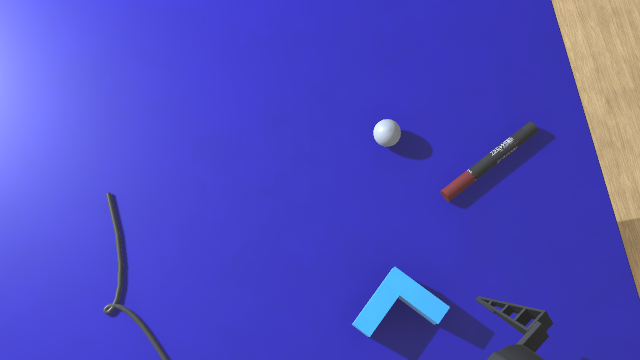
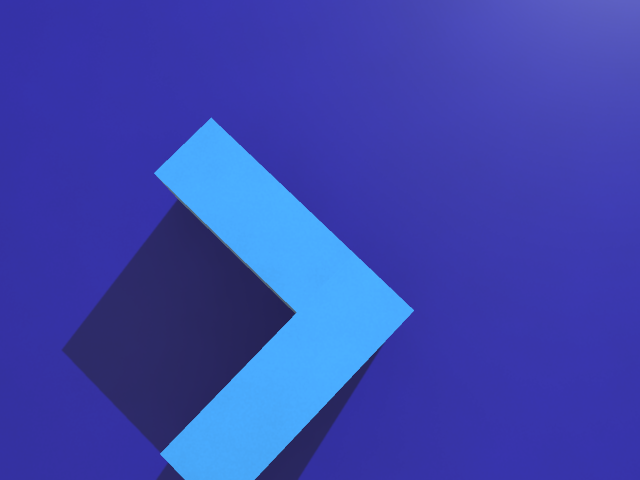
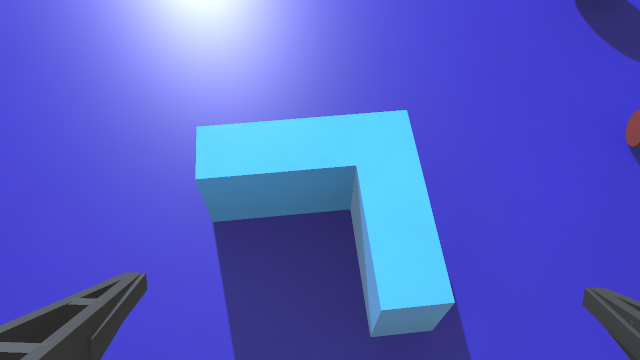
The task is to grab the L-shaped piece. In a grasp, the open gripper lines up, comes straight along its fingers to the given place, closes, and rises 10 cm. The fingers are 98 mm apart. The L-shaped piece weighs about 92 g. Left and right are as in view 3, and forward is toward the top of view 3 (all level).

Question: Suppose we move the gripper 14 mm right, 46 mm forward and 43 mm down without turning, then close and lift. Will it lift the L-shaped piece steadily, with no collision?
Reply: Yes

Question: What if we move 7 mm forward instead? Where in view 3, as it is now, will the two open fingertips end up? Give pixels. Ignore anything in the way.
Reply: (152, 251) and (574, 264)

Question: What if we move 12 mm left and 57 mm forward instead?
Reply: (139, 86) and (486, 97)

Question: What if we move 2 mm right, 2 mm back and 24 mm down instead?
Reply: (178, 319) and (549, 331)

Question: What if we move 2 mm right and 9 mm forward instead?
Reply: (162, 245) and (581, 259)

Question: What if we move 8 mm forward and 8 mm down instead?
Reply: (162, 262) and (560, 275)
